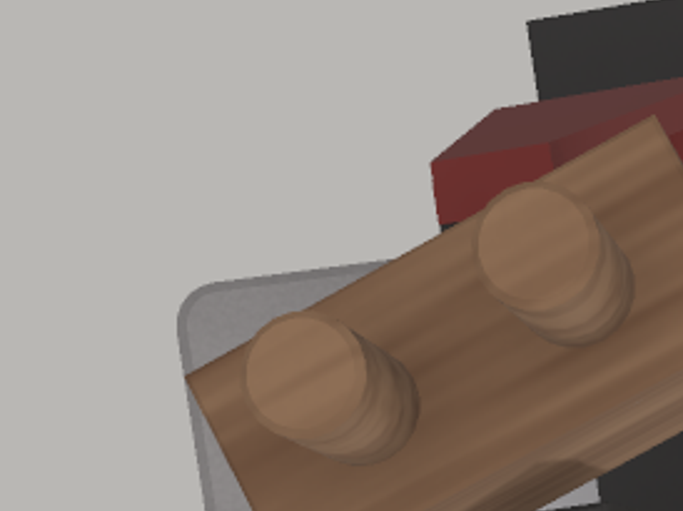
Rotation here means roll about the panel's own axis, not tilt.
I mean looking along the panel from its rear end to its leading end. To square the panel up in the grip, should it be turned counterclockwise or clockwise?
counterclockwise

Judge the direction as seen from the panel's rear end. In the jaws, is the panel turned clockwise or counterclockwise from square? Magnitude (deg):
clockwise, 20°

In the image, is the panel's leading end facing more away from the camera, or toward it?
toward

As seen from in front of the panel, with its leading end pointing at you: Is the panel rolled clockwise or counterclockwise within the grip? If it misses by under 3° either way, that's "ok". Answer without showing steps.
counterclockwise

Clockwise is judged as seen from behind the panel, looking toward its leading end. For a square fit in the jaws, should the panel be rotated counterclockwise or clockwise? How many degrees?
counterclockwise, 20°
